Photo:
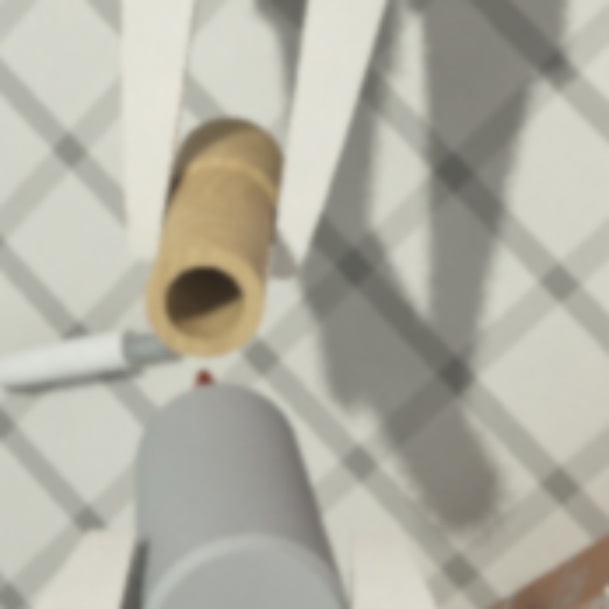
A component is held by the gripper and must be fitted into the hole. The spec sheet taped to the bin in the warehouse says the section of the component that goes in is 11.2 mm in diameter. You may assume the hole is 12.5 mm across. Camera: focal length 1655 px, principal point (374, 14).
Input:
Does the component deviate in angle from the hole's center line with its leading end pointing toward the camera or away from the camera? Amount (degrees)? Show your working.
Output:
If it were straight, the component would be seen about 26° from end-on
It's seen about 16° from end-on
Its rear end leans 26 - 16 = 10° toward the camera, so its leading end points away from the camera
Final answer: 10° away

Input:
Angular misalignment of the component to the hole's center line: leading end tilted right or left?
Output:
left

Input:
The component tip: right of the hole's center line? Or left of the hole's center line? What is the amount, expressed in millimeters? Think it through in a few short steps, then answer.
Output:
Leading end at (203, 376), hole at (204, 303)
Gap along the axis ≈ 23.7 mm
Pushed straight in, it lands at (215, 306)
Its miss has a component of 11.8 px right
Scale that way ≈ 6.54 px/mm
Offset = 11.8 / 6.54 = 1.8 mm
Final answer: 1.8 mm right

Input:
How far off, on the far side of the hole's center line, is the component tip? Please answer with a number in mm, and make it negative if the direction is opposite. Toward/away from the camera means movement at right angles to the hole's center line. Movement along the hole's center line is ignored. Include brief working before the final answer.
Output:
Leading end at (203, 376), hole at (204, 303)
Gap along the axis ≈ 23.7 mm
Pushed straight in, it lands at (215, 306)
Its miss has a component of 1.5 px away from the camera
Scale that way ≈ 6.07 px/mm
Offset = 1.5 / 6.07 = 0.2 mm
Final answer: 0.2
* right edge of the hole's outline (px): (244, 309)
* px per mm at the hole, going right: 6.5
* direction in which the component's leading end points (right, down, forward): [-0.15, -0.07, 0.99]
